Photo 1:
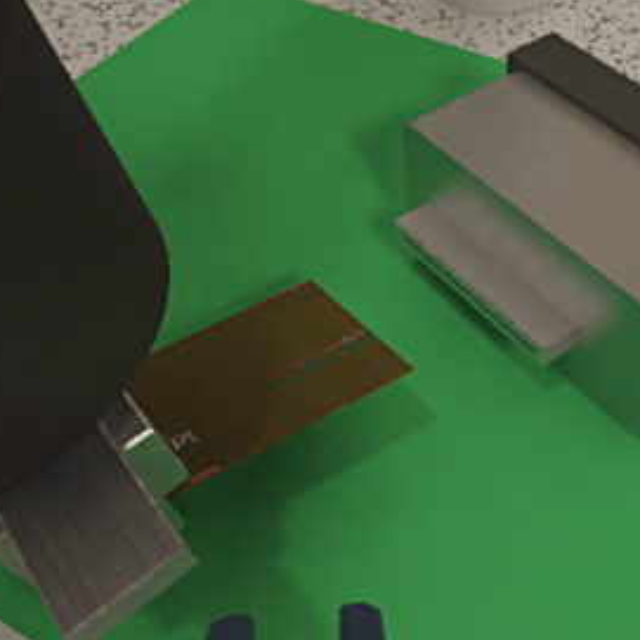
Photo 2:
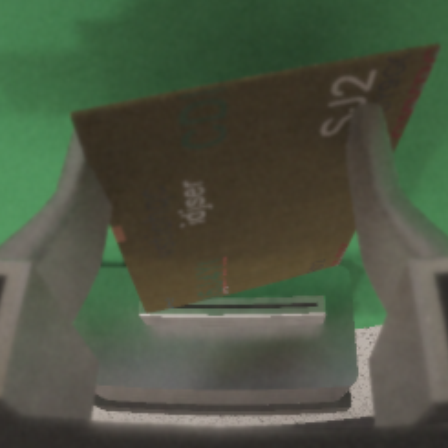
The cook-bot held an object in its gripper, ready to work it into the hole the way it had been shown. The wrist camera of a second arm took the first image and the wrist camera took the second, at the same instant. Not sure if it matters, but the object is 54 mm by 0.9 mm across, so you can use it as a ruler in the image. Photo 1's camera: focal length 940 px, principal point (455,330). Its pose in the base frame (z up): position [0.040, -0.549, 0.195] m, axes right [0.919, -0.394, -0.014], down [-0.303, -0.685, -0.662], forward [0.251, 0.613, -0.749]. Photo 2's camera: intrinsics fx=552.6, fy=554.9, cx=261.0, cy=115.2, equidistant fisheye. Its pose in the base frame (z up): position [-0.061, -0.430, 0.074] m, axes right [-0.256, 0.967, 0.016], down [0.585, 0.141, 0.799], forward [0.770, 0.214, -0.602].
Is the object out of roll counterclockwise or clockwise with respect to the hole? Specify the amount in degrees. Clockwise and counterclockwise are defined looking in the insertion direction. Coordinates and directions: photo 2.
Counterclockwise, 16 degrees
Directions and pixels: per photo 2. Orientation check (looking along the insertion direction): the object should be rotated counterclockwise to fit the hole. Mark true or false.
False
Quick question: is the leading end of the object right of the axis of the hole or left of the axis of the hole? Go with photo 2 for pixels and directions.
Right
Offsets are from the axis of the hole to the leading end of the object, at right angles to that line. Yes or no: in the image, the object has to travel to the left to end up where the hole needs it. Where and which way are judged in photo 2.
Yes
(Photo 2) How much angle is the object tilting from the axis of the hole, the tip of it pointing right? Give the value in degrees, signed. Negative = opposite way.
-5
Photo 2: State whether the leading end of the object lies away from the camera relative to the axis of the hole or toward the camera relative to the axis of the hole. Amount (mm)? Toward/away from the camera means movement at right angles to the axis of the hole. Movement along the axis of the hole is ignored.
Toward, 5 mm
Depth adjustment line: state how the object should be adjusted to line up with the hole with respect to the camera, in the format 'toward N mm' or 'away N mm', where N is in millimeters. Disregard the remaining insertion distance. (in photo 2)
away 5 mm
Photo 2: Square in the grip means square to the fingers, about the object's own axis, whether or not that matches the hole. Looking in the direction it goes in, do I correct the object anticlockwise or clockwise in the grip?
clockwise
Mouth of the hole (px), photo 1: (464,290)
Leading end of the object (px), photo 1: (358,320)
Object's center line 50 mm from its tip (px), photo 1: (166,414)
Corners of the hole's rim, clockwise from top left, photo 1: (402,234), (532,348), (532,352), (402,238)
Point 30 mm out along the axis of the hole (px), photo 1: (368,346)
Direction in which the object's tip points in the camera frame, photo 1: [0.83, -0.43, 0.37]
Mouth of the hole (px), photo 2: (231,306)
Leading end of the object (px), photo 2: (244,289)
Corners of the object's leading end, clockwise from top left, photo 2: (150,309), (333,263), (334,266), (151,312)
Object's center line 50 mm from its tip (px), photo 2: (255,201)
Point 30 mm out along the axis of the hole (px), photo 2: (224,273)
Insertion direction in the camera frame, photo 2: [0.01, 0.60, 0.80]
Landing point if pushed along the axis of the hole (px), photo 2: (248,318)
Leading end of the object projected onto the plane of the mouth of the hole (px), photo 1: (450,267)
